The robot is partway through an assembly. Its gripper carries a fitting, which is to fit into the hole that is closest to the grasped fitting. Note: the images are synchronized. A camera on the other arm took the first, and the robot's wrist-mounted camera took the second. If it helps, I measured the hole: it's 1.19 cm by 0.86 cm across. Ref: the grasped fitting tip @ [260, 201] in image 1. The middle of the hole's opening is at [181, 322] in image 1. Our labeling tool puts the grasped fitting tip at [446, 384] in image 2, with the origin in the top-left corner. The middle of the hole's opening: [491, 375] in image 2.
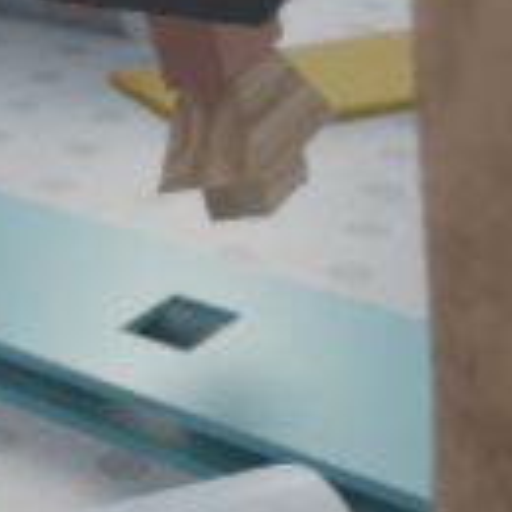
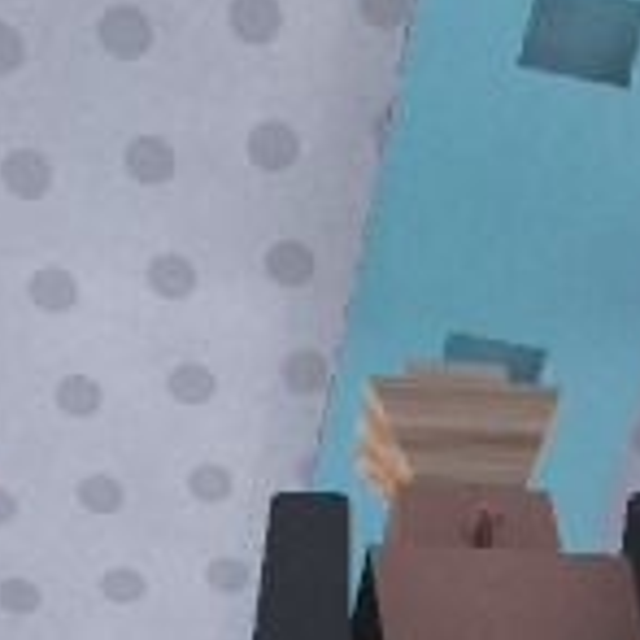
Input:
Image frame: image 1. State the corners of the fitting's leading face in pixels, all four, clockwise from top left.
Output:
[212, 222], [251, 187], [308, 180], [270, 216]
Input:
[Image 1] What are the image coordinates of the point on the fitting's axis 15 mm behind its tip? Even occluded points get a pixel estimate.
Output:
[227, 71]
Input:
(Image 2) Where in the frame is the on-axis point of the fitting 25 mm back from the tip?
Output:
[477, 601]
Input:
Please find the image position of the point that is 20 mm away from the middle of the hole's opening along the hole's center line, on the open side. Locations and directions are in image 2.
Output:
[518, 462]
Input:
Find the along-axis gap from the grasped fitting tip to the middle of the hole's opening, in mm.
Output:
13.1 mm
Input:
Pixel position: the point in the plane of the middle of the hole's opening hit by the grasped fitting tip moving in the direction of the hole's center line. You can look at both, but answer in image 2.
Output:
[435, 334]
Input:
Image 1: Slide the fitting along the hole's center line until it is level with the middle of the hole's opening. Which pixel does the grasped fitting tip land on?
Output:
[245, 308]
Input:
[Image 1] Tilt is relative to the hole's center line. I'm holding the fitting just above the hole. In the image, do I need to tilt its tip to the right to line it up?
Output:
No
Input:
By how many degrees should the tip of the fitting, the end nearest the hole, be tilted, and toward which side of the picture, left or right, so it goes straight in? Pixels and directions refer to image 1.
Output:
21° to the left
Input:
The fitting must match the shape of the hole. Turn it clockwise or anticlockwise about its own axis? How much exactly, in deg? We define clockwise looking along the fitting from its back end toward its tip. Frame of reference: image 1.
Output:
clockwise, 5°
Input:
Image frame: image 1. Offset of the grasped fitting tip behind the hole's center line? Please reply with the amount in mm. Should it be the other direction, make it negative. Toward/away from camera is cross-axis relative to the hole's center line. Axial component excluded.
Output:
4.9
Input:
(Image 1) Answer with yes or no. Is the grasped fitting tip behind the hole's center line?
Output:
yes
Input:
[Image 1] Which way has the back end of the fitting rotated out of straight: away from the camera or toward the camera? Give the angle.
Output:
Away from the camera, 4°
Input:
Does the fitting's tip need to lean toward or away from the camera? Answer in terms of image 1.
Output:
It needs to lean away from the camera.
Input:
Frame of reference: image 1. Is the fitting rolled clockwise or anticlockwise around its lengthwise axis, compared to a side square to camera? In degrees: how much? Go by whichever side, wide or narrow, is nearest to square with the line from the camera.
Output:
clockwise, 29°
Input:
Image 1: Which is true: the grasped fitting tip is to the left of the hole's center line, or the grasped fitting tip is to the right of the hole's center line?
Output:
right
